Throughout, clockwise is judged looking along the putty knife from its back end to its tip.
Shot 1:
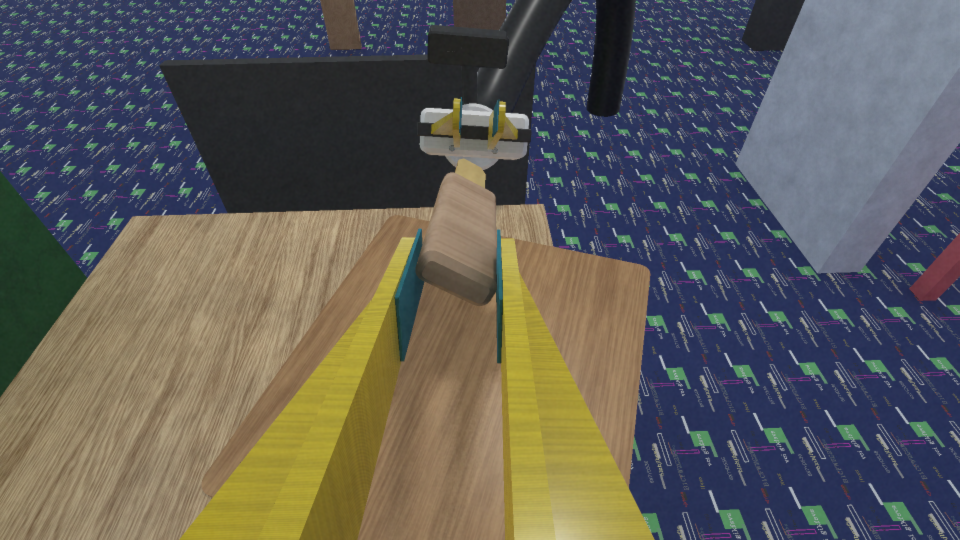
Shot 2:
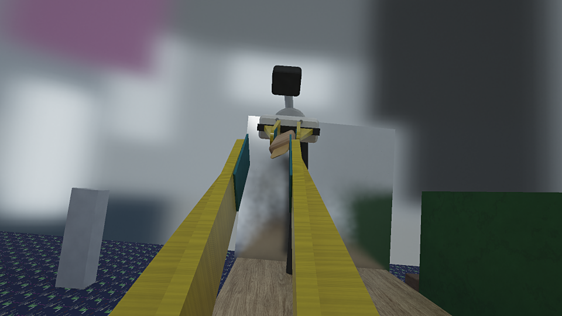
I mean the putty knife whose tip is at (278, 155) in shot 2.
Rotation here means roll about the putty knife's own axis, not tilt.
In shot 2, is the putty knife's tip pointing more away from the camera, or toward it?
Toward
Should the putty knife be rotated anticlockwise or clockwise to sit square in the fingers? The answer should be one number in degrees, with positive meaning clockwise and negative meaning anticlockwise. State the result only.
-28
